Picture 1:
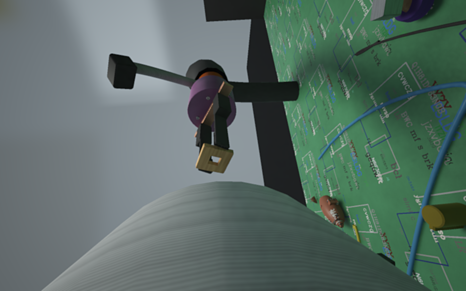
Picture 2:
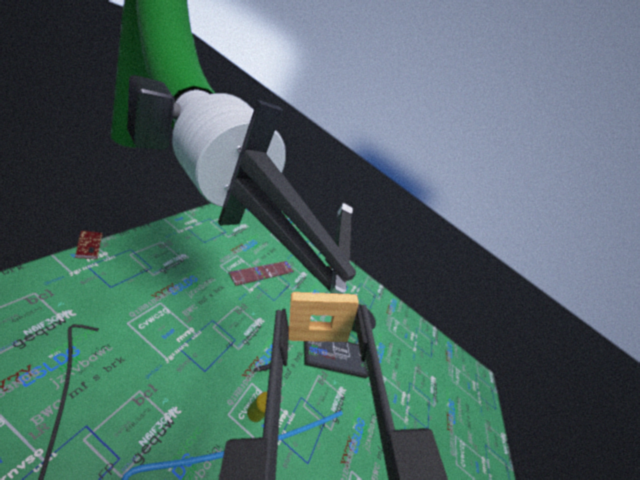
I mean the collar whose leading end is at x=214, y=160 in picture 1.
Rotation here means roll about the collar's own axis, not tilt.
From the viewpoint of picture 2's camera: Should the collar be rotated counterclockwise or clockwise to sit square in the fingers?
counterclockwise
